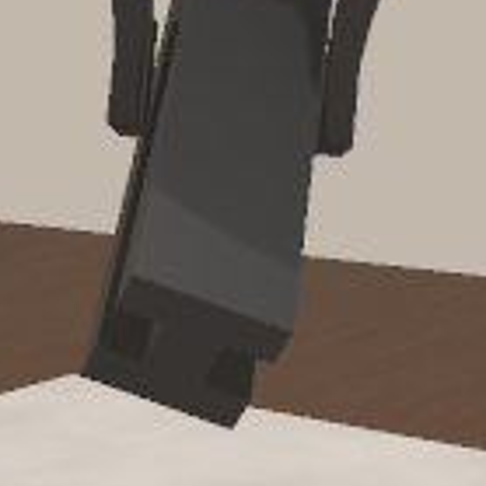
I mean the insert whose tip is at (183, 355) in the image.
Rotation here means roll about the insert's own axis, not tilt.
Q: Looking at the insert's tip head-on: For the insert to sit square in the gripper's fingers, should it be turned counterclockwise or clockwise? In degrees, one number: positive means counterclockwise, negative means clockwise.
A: +18.9
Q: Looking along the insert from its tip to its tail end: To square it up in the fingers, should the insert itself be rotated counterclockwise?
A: yes
